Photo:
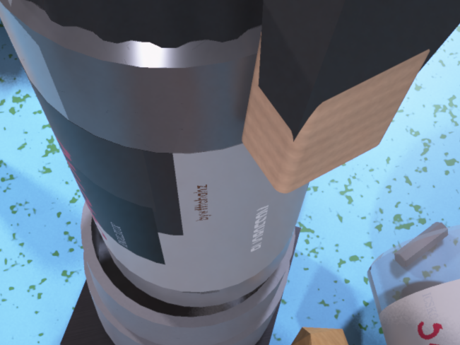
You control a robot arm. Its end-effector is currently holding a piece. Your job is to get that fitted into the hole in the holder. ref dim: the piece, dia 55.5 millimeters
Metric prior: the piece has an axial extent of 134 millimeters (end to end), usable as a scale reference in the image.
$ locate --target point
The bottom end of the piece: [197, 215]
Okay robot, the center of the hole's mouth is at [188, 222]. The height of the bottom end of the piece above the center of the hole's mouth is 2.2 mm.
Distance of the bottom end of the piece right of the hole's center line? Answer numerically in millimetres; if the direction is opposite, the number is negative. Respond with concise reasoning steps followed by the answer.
Bottom at [197, 215], hole at [188, 222]
Gap along the axis ≈ 2.2 mm
Pushed straight in, it lands at [197, 218]
Its miss has a component of 9.0 px right
Scale that way ≈ 3.41 px/mm
Offset = 9.0 / 3.41 = 2.6 mm
Final answer: 2.6

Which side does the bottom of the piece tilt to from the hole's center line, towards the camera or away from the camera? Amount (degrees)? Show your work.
Bottom at [197, 215]
50 mm back along its center line: [192, 134]
If it were straight, that would be at [204, 123]
The difference has a component of 11.4 px towards the camera
At about 3.84 px/mm, that's 11.4 / 3.84 = 3.0 mm
Its top leans asin(3.0 / 50) = 3° that way, so its bottom points away from the camera
Final answer: away, 3°

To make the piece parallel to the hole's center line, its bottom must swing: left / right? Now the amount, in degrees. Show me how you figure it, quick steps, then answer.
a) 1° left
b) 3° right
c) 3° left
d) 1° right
Bottom at [197, 215]
50 mm back along its center line: [192, 134]
If it were straight, that would be at [204, 123]
The difference has a component of 11.9 px left
At about 4.46 px/mm, that's 11.9 / 4.46 = 2.7 mm
Its top leans asin(2.7 / 50) = 3° that way, so its bottom points right
Final answer: c

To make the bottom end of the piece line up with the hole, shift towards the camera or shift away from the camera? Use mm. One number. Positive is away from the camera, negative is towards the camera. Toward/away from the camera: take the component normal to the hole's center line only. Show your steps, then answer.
Bottom at [197, 215], hole at [188, 222]
Gap along the axis ≈ 2.2 mm
Pushed straight in, it lands at [197, 218]
Its miss has a component of 5.2 px away from the camera
Scale that way ≈ 3.12 px/mm
Offset = 5.2 / 3.12 = 1.7 mm
Final answer: -1.7
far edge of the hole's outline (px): [193, 139]
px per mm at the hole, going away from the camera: 3.1
